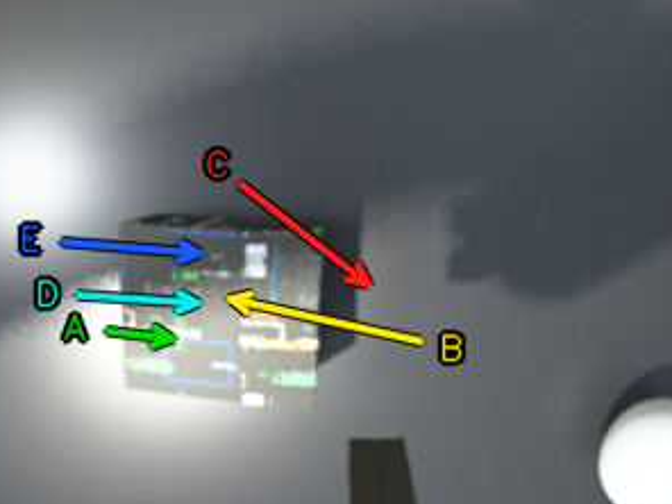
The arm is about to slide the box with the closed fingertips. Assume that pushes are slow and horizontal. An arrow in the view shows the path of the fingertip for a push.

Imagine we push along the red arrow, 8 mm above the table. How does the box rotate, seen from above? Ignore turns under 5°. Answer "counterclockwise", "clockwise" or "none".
clockwise
